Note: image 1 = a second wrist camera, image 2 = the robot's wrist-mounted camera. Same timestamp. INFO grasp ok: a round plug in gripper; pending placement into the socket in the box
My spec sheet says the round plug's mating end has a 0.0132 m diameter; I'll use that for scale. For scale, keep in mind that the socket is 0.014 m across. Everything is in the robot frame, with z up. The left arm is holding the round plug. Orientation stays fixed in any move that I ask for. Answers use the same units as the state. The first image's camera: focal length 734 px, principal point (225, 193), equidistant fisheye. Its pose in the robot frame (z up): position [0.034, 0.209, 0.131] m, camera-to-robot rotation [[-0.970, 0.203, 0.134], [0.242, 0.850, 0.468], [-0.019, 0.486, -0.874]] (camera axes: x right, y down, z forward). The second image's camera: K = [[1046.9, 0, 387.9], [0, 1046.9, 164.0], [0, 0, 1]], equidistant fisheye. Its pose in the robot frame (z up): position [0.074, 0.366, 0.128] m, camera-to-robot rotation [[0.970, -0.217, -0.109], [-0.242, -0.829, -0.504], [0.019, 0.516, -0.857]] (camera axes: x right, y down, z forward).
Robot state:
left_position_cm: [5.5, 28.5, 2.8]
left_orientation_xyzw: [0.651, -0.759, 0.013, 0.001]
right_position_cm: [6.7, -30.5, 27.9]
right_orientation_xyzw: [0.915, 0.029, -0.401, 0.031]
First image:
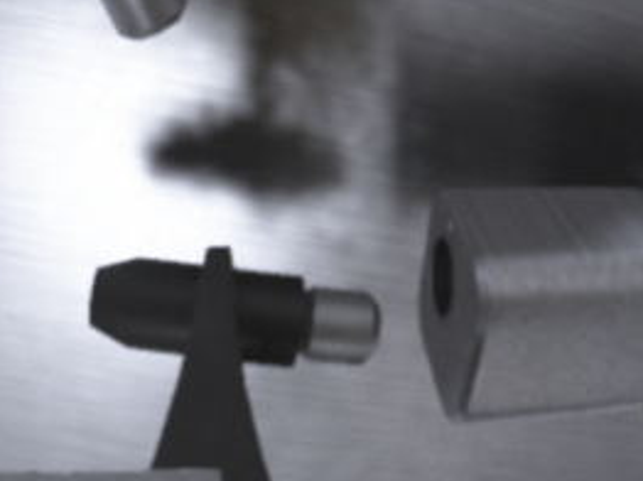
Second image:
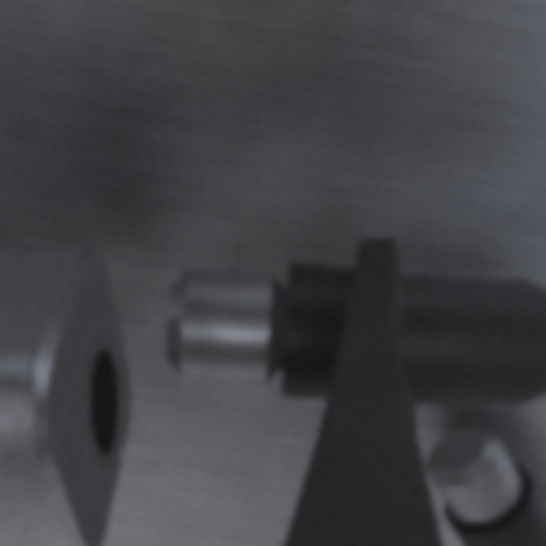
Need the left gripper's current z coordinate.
2.8 cm
